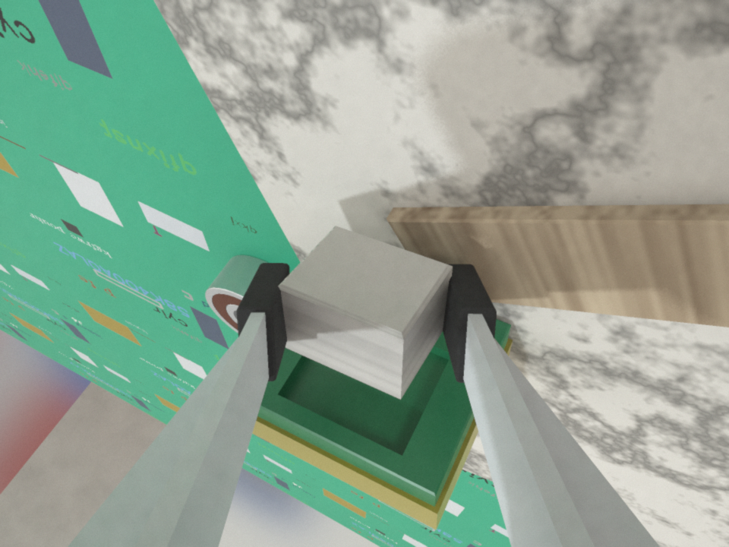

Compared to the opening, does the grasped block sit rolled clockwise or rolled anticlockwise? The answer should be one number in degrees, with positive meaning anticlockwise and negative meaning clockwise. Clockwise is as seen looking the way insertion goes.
-1

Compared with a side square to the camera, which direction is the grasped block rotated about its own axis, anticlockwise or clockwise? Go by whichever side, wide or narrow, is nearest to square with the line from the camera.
clockwise

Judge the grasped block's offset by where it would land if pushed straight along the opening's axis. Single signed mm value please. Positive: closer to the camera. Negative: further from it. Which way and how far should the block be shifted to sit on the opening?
-1.0

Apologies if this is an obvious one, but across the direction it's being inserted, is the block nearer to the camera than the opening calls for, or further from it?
nearer

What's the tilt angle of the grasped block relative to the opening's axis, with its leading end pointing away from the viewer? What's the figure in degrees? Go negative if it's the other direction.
-12

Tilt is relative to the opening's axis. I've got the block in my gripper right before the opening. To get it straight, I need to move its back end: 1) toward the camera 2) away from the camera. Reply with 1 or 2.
1

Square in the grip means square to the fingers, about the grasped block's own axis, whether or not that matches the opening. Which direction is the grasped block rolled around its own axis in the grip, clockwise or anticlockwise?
clockwise

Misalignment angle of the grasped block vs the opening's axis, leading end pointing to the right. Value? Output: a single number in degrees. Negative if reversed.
-6

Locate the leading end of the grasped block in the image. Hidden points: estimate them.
(366, 339)

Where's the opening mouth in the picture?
(365, 373)

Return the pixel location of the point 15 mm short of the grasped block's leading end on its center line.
(366, 297)

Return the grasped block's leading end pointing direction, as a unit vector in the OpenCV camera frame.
[0.01, 0.73, 0.68]

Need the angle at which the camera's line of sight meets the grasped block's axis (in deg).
41°

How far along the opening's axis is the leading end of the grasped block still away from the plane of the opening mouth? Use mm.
21.9 mm

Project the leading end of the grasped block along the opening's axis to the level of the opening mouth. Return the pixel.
(373, 375)

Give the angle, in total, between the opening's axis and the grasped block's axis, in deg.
13°
